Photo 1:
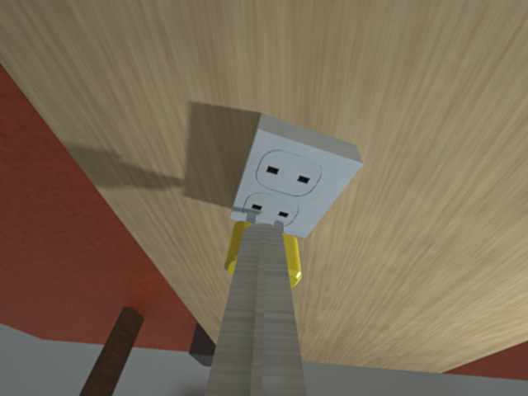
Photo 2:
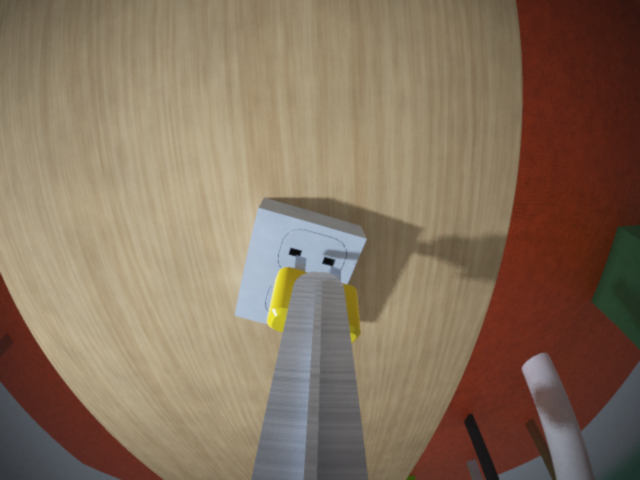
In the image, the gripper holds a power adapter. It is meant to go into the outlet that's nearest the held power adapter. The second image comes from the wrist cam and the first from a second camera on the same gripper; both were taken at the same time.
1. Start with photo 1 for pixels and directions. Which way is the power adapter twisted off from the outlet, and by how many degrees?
Clockwise, 3.2°

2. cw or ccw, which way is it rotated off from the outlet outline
cw

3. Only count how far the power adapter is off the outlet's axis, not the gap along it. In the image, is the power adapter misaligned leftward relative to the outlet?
Yes

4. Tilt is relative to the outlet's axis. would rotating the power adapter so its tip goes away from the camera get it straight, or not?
no

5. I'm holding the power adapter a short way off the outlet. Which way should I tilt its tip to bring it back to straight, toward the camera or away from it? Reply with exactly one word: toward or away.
toward

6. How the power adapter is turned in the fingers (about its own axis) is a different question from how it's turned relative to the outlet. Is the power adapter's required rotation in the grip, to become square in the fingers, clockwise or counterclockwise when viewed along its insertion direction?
Counterclockwise

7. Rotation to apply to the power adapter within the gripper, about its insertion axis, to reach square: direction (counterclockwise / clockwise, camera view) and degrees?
counterclockwise, 19.2°

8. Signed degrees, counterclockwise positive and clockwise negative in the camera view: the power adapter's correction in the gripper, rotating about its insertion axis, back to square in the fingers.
19.2°
